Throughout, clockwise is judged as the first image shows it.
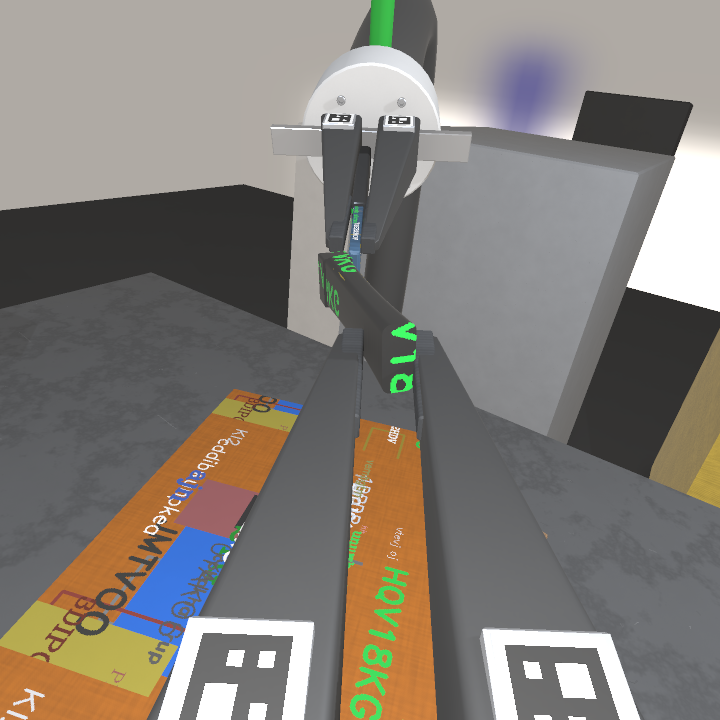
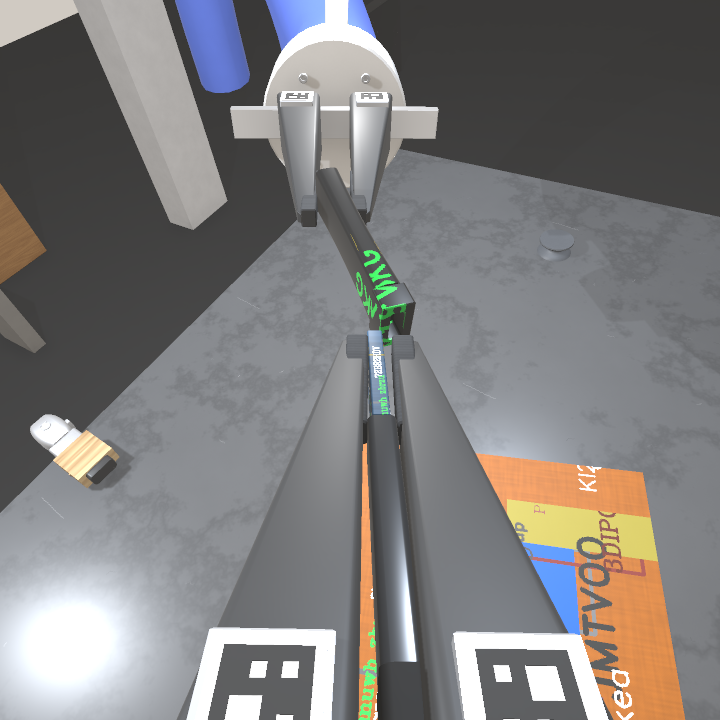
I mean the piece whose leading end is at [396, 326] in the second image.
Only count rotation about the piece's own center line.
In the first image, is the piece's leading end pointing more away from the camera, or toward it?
Away
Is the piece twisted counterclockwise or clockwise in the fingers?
Counterclockwise
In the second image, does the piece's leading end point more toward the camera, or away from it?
Toward
